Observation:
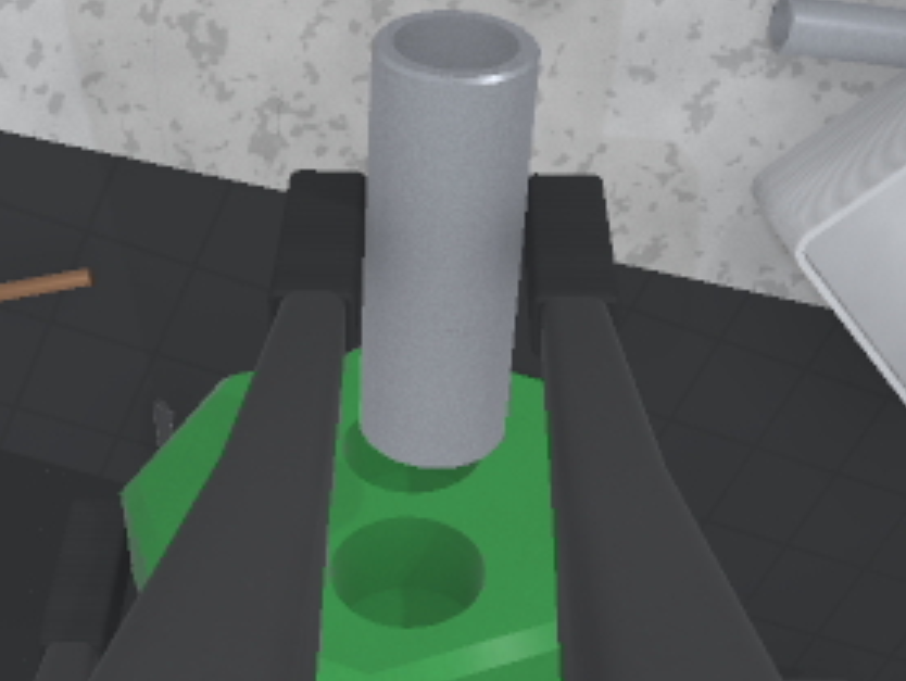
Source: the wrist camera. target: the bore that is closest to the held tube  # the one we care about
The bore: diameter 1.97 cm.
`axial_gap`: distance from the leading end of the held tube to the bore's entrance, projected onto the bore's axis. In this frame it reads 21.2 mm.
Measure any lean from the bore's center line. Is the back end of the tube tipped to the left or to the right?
right

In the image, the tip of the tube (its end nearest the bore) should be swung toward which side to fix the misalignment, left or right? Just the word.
right

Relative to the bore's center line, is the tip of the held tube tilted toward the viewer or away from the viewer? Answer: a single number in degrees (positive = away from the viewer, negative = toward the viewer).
0

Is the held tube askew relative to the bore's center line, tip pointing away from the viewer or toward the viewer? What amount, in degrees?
0°

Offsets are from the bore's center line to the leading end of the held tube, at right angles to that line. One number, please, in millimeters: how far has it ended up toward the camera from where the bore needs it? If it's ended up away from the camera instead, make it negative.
-3.6 mm

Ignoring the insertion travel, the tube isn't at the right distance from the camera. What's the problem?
It's too far from the camera.
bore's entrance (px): (407, 570)
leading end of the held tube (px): (432, 420)
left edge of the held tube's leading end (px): (359, 416)
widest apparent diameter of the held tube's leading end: 146 px
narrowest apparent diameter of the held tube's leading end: 92 px
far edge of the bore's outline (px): (408, 516)
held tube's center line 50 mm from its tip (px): (456, 44)
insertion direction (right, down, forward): [0.01, 0.86, 0.51]
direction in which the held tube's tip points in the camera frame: [-0.04, 0.86, 0.51]
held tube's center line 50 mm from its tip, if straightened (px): (436, 44)
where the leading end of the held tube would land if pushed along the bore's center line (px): (430, 550)
